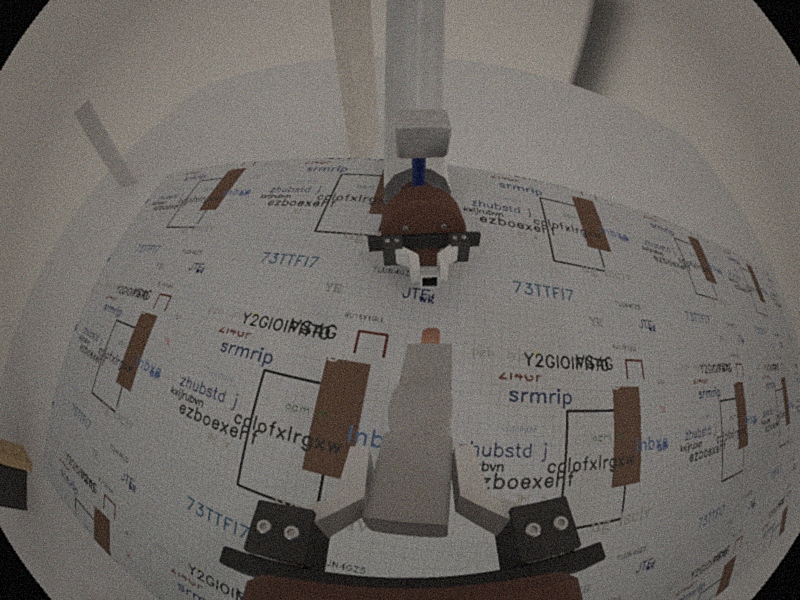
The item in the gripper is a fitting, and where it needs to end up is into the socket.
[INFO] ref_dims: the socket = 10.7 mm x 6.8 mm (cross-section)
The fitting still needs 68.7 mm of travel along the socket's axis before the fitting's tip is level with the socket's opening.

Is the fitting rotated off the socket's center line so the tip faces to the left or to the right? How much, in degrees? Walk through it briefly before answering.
Tip at (432, 329)
50 mm back along its center line: (424, 393)
If it were straight, that would be at (436, 393)
The difference has a component of 11.5 px to the left
At about 2.38 px/mm, that's 11.5 / 2.38 = 4.8 mm
Its rear end leans asin(4.8 / 50) = 6° that way, so its tip points to the right
Answer: right, 6 degrees
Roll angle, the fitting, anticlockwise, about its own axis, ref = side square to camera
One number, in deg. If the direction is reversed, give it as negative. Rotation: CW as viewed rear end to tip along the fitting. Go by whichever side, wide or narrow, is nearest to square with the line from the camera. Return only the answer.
8
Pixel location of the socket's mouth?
(429, 281)
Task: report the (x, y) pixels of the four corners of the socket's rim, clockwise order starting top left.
(422, 277), (436, 277), (436, 285), (422, 285)
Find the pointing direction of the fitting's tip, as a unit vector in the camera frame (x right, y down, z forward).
[0.15, -0.45, 0.88]
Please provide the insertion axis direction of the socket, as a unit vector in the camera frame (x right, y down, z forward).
[0.05, -0.45, 0.89]
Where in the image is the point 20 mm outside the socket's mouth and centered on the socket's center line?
(430, 293)
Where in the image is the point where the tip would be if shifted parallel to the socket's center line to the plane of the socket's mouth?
(428, 281)
